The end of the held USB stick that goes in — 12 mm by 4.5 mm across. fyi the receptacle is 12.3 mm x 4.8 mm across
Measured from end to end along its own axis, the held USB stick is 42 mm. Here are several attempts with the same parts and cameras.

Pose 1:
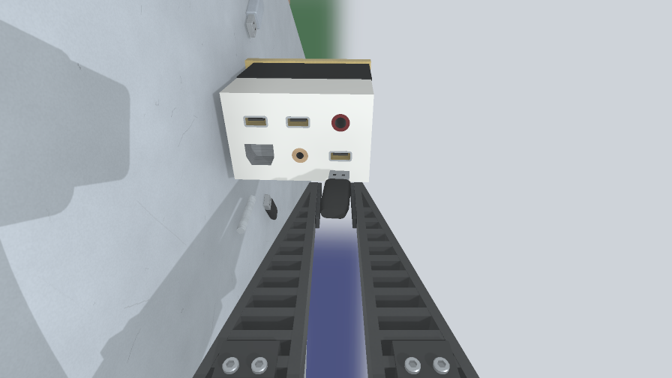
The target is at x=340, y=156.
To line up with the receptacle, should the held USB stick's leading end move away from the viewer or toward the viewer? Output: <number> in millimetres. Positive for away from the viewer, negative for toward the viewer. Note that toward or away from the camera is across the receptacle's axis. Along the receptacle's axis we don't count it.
-5.7
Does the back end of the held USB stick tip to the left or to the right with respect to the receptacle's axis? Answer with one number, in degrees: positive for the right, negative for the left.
-2
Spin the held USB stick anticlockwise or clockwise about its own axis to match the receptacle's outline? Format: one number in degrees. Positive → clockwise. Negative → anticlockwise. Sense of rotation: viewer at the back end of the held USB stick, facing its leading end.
0
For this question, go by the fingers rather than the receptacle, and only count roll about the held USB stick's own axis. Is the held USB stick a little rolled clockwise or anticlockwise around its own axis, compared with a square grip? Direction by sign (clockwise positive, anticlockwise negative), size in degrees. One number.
0
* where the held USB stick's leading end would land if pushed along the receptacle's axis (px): x=340, y=164

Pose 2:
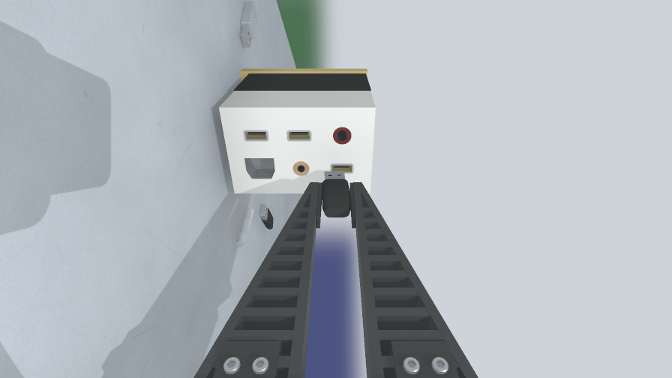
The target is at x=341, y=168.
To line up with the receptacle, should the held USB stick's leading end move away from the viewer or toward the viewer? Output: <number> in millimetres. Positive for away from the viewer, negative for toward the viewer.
0.1
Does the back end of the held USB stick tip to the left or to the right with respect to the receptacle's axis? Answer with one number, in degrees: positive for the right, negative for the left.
2
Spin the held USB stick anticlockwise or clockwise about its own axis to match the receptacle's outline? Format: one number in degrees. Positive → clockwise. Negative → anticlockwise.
0
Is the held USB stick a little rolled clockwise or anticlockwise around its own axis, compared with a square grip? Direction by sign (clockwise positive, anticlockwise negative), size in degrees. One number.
0
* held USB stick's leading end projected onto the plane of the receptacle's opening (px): x=334, y=168

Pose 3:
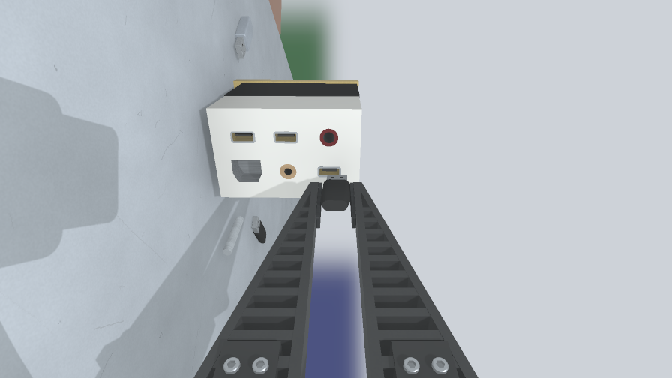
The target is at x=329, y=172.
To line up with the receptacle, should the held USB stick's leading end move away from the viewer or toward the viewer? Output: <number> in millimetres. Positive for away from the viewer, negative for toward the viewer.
-1.9
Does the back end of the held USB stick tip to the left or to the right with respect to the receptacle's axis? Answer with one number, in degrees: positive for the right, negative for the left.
-1
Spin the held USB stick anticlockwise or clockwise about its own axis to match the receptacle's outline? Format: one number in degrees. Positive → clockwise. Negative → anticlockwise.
0
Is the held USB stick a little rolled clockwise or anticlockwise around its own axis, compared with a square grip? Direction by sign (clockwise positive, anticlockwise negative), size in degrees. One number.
0
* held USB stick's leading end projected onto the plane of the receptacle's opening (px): x=337, y=175

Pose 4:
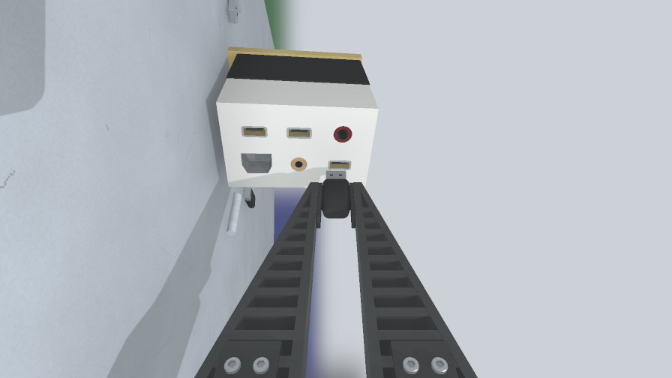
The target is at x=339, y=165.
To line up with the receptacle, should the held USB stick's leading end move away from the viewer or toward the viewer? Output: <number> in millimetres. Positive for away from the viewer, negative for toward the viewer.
0.6
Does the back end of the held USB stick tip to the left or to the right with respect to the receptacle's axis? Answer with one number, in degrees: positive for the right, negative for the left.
-4
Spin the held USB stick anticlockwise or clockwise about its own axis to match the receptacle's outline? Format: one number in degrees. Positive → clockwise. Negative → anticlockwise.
4
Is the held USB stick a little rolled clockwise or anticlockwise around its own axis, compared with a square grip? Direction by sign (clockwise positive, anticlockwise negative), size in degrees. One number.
0
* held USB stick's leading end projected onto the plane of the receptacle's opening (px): x=334, y=165

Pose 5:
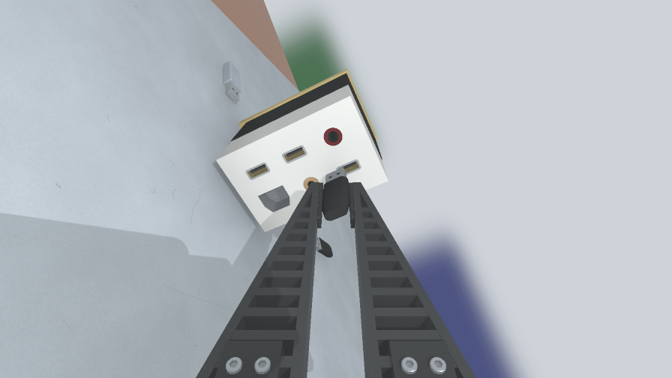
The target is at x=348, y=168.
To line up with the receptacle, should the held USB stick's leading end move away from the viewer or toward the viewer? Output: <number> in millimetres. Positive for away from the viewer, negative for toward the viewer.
-2.3
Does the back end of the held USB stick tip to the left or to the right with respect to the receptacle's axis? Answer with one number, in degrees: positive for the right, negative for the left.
0
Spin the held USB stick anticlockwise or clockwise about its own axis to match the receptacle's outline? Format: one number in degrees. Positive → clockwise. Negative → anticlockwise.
2
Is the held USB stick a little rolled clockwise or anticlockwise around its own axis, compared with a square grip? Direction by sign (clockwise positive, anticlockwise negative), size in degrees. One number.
-27
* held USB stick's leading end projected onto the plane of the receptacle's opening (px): x=335, y=172

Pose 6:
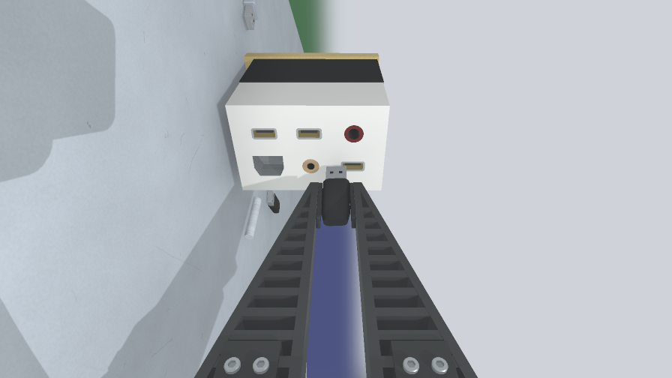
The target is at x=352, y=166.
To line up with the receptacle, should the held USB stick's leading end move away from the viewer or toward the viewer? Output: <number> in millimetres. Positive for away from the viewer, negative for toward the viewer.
0.6
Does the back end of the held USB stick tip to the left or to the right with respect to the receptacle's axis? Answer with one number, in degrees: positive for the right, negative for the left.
-1
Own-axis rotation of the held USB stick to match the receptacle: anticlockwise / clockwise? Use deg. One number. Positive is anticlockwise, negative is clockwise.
-4
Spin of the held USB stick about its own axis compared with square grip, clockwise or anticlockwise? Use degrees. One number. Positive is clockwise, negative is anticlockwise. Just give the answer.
-4
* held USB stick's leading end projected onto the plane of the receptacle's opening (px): x=336, y=166

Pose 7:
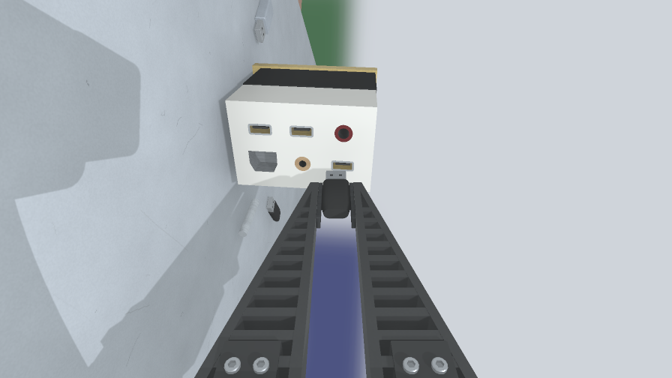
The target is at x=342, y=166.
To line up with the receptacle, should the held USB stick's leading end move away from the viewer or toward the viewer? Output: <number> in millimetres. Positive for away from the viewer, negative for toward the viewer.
0.1
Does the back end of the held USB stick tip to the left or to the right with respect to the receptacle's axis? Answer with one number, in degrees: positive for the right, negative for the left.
4
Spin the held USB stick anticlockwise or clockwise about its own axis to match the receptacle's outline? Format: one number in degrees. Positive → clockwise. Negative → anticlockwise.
1
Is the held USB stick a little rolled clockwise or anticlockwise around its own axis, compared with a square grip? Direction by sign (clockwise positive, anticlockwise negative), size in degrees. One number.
0
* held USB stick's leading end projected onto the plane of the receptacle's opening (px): x=337, y=165

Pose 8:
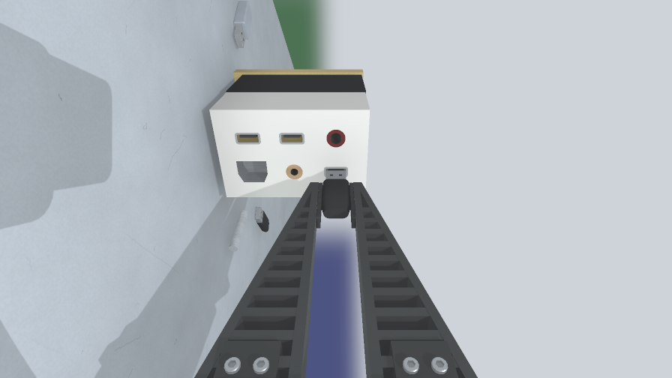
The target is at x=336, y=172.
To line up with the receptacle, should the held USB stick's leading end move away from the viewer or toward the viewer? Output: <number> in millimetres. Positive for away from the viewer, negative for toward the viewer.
0.0
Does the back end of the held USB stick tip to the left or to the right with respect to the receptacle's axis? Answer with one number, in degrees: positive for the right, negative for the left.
0
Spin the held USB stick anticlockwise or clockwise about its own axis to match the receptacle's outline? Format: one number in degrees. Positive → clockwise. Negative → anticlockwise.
0
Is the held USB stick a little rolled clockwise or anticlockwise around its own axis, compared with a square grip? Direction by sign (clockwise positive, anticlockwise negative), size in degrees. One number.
0
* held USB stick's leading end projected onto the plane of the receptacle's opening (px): x=336, y=172
